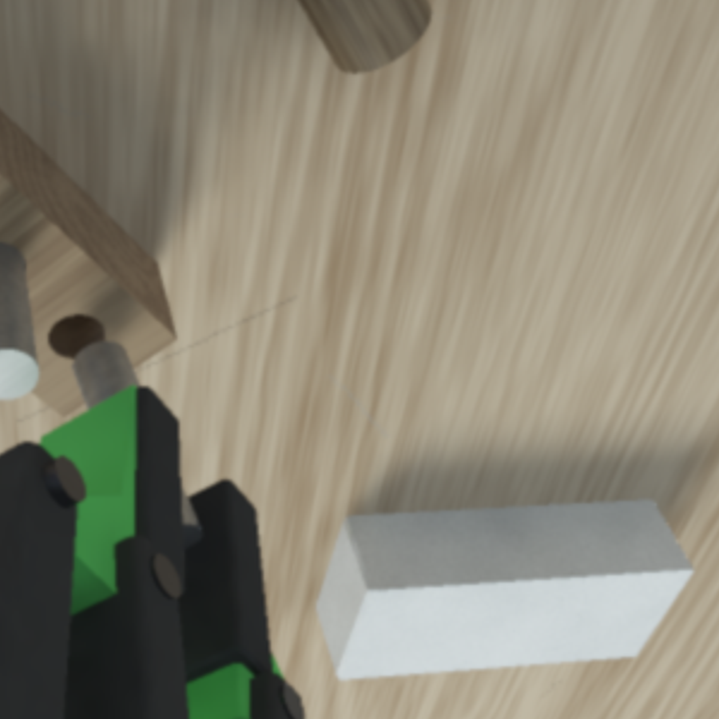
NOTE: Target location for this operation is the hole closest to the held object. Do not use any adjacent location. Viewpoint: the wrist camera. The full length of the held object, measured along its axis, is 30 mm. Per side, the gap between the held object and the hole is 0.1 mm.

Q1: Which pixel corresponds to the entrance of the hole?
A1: [76, 337]

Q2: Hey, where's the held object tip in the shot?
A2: [99, 361]

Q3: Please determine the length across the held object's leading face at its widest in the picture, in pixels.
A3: 57

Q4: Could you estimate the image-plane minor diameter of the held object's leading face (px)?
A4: 37

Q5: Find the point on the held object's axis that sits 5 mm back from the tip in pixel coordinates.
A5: [110, 388]

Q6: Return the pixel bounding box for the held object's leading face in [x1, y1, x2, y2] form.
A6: [72, 340, 126, 380]

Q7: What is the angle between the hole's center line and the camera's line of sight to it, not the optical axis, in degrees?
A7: 40

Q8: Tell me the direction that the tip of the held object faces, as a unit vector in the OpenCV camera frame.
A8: [-0.31, -0.77, 0.56]

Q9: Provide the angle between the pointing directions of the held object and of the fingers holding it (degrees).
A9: 22

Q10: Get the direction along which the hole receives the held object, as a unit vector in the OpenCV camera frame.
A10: [-0.15, -0.72, 0.68]

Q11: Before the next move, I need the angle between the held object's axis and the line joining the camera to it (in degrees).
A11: 50

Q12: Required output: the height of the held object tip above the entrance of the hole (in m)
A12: 0.0042

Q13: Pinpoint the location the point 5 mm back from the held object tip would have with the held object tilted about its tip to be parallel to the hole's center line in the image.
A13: [104, 386]

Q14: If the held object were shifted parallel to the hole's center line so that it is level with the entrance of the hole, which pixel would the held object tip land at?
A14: [95, 341]

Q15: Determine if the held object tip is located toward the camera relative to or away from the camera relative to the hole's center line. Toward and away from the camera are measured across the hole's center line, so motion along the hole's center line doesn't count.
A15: away

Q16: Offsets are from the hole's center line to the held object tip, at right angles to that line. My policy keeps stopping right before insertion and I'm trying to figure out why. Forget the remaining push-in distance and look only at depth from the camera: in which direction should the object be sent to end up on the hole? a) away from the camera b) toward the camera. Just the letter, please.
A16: b

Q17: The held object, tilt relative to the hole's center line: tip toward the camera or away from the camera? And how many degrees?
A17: 7° toward

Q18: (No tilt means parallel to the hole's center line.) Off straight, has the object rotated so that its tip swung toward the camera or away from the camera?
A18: Toward the camera

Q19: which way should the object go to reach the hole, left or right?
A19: left
